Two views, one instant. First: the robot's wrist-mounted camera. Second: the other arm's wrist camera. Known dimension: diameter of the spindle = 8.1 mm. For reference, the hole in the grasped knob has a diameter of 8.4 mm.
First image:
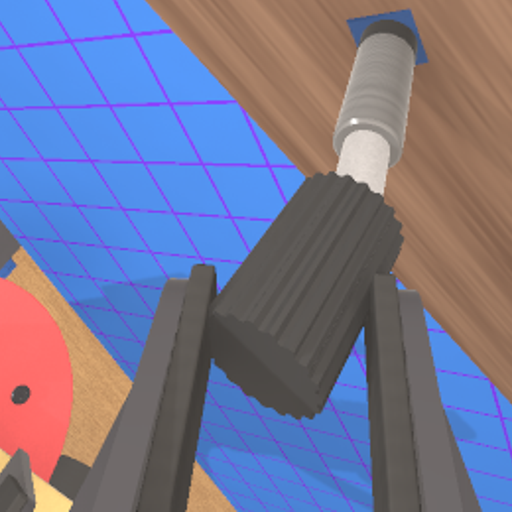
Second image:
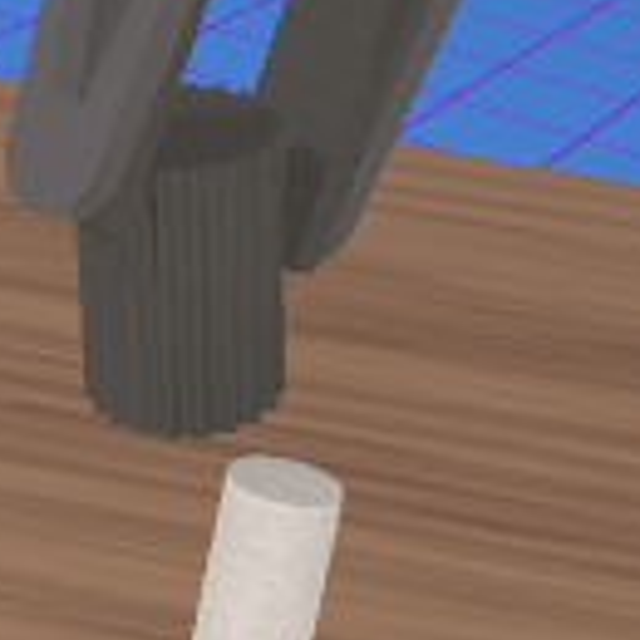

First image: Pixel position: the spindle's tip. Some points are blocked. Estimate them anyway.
(342, 261)
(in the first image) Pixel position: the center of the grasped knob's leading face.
(349, 217)
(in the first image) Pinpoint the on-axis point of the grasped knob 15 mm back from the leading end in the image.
(287, 317)
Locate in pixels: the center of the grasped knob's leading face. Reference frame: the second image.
(184, 386)
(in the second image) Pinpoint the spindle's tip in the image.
(285, 481)
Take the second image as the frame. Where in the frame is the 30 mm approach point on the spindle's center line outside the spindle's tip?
(373, 63)
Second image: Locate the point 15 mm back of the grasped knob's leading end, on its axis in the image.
(178, 201)
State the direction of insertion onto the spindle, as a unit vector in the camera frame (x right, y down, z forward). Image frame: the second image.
[-0.16, 0.95, 0.27]
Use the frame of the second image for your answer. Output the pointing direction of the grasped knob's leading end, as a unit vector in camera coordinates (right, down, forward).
[0.06, 0.90, 0.42]
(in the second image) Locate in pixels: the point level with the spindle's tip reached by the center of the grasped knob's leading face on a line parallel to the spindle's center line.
(179, 413)
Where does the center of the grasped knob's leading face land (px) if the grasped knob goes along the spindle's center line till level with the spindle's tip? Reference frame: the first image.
(352, 204)
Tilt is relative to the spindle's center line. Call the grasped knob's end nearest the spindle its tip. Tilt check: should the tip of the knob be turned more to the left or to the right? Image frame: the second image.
left
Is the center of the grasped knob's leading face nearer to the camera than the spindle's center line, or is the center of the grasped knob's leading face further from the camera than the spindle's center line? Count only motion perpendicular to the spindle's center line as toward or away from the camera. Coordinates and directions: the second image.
further
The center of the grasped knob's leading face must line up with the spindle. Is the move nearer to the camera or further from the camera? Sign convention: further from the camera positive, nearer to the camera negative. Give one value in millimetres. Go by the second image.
-8.4
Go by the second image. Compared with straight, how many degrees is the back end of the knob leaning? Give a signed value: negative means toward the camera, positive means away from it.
-12°
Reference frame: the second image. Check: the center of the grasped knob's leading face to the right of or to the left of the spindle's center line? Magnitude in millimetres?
8.3 mm left
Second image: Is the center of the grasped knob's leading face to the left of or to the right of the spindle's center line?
left
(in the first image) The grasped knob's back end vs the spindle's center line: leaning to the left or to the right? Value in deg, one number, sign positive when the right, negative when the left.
-16
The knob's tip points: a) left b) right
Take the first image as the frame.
b
